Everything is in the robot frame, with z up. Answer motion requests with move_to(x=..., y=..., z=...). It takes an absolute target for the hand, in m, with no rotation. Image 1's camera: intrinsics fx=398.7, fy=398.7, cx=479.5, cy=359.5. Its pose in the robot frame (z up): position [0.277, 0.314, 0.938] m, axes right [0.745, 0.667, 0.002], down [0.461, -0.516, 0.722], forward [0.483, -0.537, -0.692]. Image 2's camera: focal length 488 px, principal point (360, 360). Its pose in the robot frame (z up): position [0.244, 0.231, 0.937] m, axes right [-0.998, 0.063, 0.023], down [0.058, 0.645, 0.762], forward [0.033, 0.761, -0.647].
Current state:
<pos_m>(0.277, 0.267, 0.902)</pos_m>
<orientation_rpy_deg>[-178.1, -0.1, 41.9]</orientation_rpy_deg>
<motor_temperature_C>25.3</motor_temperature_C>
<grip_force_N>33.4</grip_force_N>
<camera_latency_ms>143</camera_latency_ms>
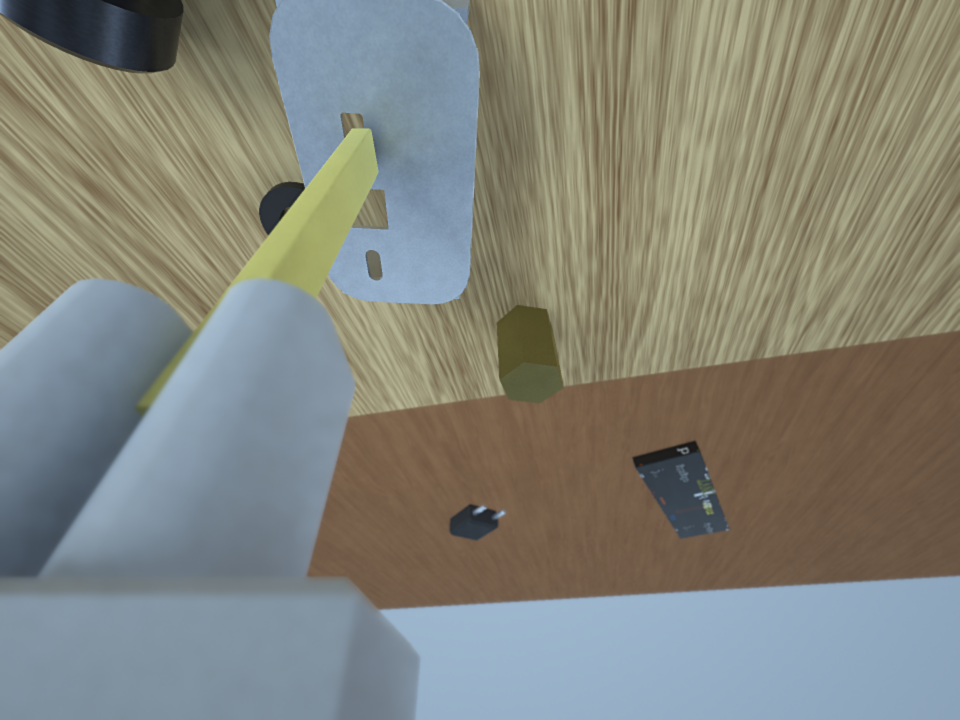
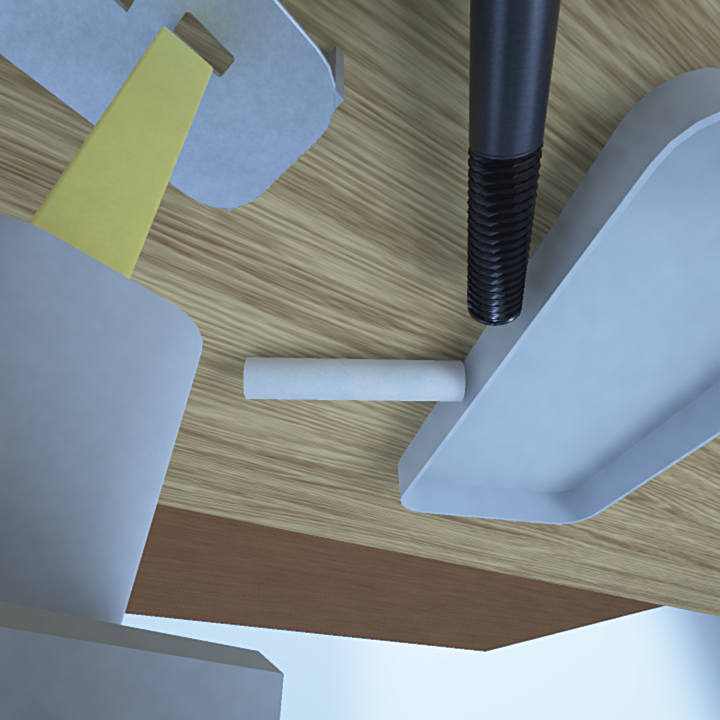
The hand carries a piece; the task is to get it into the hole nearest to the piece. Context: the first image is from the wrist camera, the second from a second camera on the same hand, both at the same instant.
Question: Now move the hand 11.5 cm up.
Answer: move_to(x=0.277, y=0.267, z=1.017)
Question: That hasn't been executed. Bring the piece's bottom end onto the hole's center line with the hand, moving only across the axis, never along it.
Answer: move_to(x=0.273, y=0.266, z=0.902)
